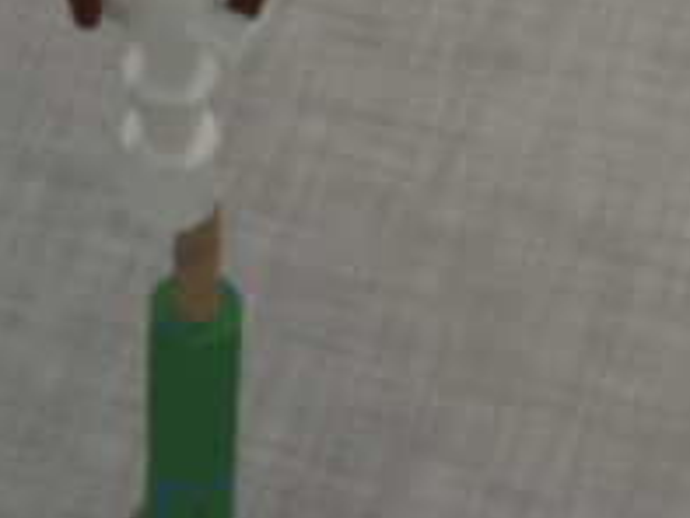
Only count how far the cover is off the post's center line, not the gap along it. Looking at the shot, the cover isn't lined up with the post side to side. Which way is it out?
Left
